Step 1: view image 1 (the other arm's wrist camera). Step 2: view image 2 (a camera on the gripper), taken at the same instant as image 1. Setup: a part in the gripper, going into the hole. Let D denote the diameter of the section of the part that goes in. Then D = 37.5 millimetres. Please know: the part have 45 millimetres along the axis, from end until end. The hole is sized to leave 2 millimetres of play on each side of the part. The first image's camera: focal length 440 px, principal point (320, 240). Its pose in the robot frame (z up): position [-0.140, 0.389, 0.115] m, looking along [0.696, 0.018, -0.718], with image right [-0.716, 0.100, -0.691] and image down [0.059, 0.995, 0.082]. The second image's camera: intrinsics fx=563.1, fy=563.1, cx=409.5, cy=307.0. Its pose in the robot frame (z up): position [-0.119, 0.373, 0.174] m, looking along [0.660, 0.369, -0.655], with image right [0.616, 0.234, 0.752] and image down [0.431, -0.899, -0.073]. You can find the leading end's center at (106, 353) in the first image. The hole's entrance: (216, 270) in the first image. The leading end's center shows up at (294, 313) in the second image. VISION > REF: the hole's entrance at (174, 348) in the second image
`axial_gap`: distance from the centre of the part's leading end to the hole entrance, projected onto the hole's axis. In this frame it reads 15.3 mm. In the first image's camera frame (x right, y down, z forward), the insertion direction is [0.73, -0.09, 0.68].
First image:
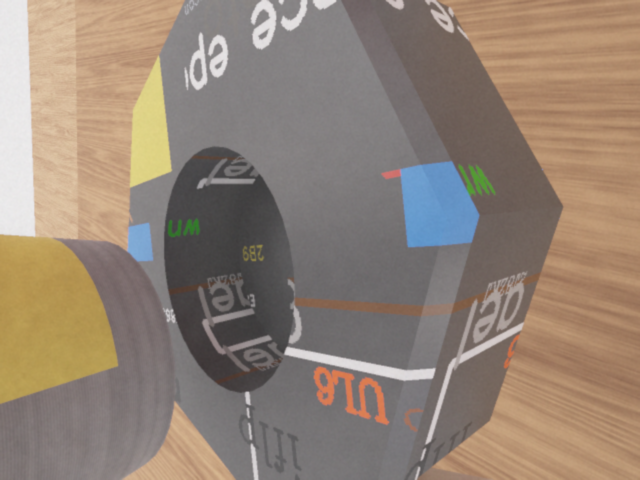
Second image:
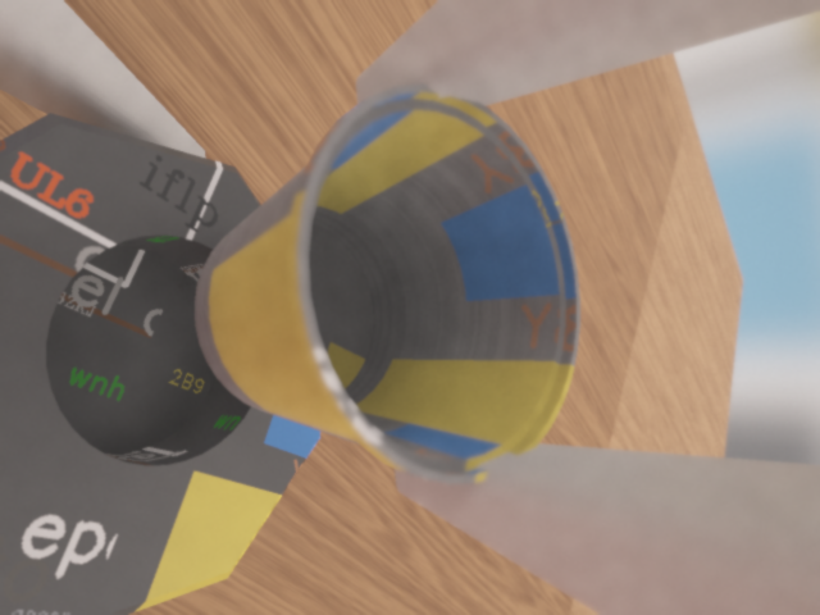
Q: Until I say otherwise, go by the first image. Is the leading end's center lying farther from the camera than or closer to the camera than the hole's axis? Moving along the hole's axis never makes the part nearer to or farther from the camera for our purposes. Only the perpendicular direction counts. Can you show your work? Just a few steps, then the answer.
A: The first image: leading end at (106, 353), hole at (216, 270)
The second image: leading end at (294, 313), hole at (174, 348)
Let g be the gap along the axis, d the offset away from the first image's camera, and s the offset downward in the first image
s ≈ 9.9 mm
In the first image it looks 19.4 mm out along the axis: 0.87 g + 0.49 d - 0.04 s = 19.4
In the second image it looks 20.8 mm out along the axis: 0.48 g + 0.85 d + 0.23 s = 20.8
Solving: g = 15.4 mm, d = 13.1 mm
Answer: Farther
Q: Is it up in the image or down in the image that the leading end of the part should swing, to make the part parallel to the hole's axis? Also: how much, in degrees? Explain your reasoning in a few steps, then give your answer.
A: Leading end at (106, 353)
10 mm back along its center line: (40, 370)
If it were straight, that would be at (36, 370)
The difference has a component of 0.2 px up in the image
At about 6.77 px/mm, that's 0.2 / 6.77 = 0.0 mm
Its rear end leans asin(0.0 / 10) = 0° that way
Answer: 0°
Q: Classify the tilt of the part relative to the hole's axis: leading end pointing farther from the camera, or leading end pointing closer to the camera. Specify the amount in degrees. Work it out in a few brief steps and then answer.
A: If it were straight, the part would be seen about 74° from end-on
It's seen about 64° from end-on
Its rear end leans 74 - 64 = 10° closer to the camera, so its leading end points farther from the camera
Answer: Farther, 10°
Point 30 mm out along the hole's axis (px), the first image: (1, 302)
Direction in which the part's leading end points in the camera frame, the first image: [0.59, -0.05, 0.80]
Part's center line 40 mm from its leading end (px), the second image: (445, 284)
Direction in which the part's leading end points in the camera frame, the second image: [-0.66, 0.10, 0.75]
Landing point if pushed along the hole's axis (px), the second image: (245, 317)
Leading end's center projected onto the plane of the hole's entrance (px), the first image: (191, 331)
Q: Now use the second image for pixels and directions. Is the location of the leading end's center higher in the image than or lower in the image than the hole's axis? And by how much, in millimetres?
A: Higher, 5.4 mm
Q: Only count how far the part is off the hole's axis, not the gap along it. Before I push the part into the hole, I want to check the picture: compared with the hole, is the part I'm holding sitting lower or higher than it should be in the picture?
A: higher
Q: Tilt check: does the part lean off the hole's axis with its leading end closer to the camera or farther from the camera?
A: Farther
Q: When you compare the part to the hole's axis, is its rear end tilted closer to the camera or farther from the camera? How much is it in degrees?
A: Closer, 10°
